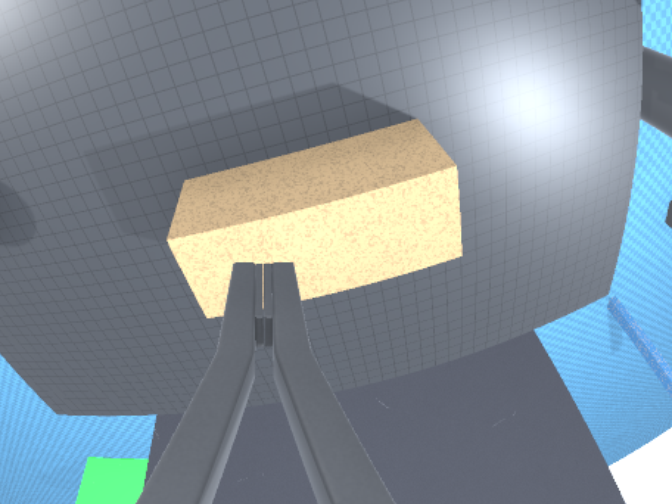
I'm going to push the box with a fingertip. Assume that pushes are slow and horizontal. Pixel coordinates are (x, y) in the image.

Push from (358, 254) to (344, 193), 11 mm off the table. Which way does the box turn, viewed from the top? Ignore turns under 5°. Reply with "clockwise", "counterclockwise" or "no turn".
counterclockwise
